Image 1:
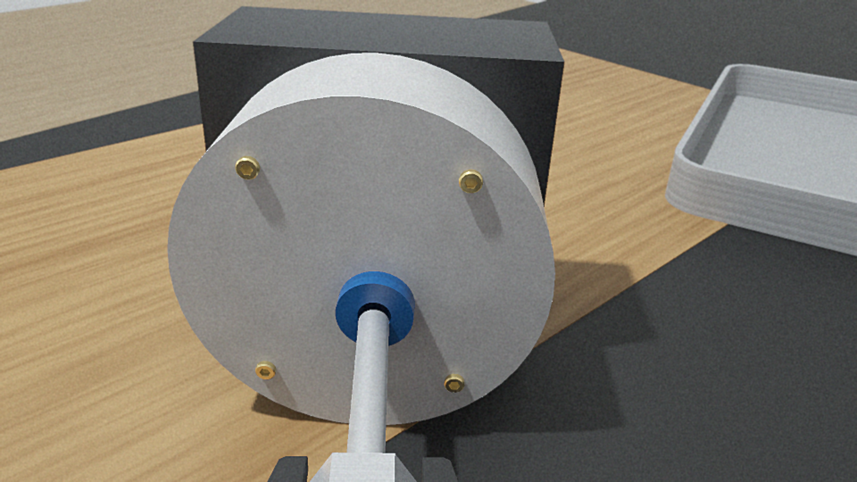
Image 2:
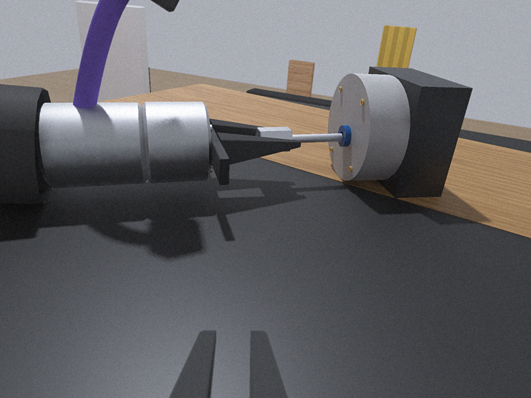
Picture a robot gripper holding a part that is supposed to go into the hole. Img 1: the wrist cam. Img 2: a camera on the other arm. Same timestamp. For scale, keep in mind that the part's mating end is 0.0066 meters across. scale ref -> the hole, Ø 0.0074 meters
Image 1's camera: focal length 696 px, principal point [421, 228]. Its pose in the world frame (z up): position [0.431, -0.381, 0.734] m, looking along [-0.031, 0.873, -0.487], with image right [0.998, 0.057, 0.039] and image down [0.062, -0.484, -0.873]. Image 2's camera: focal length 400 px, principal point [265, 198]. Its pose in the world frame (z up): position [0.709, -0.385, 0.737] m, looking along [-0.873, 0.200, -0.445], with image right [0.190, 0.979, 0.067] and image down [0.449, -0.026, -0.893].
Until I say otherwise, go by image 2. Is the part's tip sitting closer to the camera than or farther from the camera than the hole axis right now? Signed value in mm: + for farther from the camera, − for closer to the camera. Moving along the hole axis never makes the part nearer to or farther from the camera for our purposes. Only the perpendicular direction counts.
0.4
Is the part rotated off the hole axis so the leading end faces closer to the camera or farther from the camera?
farther
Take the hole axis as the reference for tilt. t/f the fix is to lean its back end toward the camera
false
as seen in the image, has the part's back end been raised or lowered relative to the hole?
it's been lowered.
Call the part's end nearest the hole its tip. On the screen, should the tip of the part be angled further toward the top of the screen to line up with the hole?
No
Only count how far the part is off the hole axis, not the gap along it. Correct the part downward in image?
No
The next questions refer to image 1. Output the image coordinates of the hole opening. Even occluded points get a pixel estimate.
[374, 316]
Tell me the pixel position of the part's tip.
[373, 322]
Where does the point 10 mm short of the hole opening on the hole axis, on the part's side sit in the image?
[368, 345]
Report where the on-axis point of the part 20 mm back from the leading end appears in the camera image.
[369, 385]
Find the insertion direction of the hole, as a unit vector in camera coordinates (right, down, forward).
[0.06, -0.48, 0.87]
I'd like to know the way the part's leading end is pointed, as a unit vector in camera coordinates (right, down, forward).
[-0.02, -0.49, 0.87]
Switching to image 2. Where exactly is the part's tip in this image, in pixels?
[340, 137]
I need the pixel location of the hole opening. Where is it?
[341, 136]
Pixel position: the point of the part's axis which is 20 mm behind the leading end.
[317, 138]
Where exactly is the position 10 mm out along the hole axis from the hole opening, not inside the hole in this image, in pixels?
[329, 135]
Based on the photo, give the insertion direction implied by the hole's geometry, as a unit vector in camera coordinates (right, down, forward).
[0.98, -0.03, 0.20]
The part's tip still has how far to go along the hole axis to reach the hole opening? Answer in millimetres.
0.4 mm
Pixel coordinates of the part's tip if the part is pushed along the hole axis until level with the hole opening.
[341, 137]
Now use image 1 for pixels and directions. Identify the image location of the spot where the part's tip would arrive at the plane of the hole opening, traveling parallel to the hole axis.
[373, 321]
